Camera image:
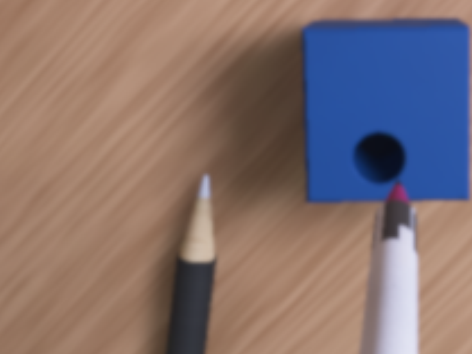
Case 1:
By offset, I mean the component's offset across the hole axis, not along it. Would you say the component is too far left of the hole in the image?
No

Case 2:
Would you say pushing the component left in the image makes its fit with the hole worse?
No

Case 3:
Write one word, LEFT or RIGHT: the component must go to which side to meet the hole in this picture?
LEFT

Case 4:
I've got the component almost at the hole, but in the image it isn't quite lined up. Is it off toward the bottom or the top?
top

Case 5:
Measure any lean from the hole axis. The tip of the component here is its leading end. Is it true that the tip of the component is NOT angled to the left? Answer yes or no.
yes

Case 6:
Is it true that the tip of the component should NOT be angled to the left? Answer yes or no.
no

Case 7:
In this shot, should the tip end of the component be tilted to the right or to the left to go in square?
It should be tilted to the left.

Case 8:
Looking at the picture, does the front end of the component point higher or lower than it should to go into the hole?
higher
